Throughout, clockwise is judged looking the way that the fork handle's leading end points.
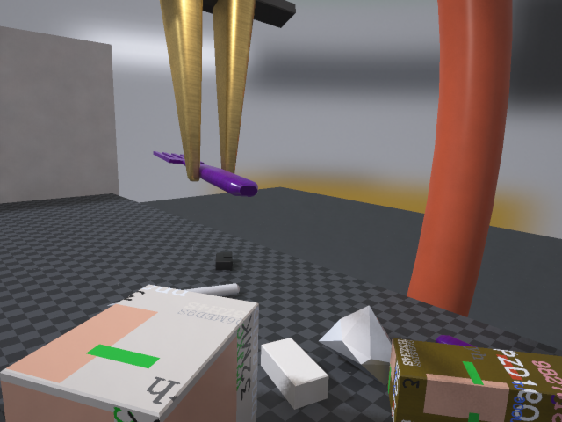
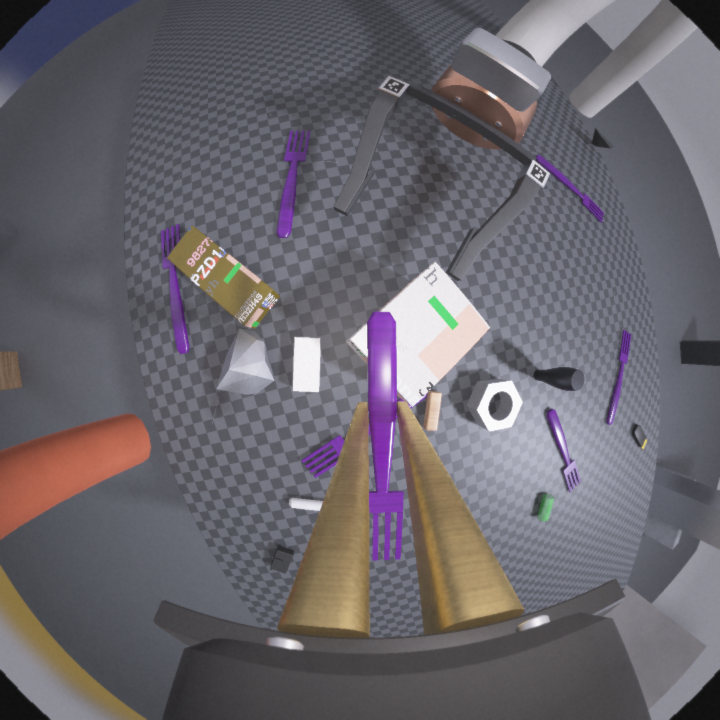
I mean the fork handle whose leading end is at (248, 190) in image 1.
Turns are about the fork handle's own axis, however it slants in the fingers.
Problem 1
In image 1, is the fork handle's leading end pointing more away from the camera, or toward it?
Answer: Toward
